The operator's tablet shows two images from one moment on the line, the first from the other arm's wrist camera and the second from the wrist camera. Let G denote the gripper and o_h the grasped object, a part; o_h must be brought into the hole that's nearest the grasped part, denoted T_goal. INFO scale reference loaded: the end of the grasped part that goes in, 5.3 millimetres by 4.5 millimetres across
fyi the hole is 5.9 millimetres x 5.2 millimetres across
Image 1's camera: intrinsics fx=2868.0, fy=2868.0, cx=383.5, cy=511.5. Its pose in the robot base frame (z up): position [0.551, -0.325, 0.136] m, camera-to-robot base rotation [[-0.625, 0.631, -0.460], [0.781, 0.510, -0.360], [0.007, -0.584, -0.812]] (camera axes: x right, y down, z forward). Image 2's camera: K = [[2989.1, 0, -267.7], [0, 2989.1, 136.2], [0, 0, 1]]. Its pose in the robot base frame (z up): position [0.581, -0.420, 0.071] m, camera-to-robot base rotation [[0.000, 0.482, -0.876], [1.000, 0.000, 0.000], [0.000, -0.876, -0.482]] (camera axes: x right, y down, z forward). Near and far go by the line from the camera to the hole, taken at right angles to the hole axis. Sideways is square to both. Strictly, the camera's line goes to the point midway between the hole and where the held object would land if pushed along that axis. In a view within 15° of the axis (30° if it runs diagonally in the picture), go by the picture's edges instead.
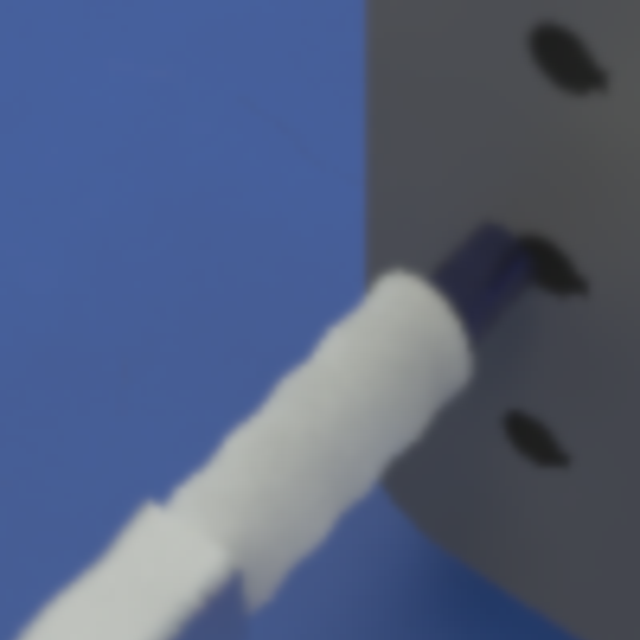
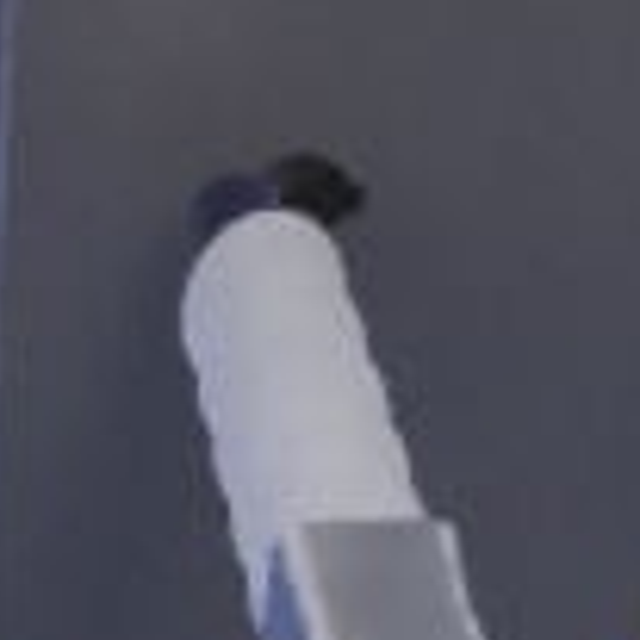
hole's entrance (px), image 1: (546, 265)
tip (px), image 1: (503, 247)
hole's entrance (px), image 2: (299, 197)
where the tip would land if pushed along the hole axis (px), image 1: (505, 245)
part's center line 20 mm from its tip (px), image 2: (305, 452)

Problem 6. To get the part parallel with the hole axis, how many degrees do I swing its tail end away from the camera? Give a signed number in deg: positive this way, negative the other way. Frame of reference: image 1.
-2

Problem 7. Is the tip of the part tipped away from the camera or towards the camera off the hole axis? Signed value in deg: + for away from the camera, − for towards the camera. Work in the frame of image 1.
-2
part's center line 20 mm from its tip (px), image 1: (311, 452)
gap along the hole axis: 0 mm

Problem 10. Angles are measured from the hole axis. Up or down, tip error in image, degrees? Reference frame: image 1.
Up 2°

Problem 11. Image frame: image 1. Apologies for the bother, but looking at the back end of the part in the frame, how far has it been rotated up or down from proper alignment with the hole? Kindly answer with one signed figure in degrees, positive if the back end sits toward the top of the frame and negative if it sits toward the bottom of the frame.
-2°
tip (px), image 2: (234, 208)
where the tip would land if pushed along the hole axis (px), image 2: (233, 206)

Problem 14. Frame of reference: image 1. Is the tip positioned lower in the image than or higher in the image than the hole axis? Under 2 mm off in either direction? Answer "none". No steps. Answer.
higher

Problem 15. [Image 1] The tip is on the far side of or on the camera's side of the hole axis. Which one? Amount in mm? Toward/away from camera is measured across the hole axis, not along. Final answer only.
2 mm to the far side

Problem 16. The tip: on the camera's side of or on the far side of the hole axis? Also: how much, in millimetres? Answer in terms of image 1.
2 mm to the far side

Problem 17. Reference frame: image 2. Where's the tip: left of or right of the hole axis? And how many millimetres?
3 mm left

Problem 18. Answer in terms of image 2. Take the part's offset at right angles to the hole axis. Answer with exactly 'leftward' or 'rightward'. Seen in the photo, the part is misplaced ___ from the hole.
leftward
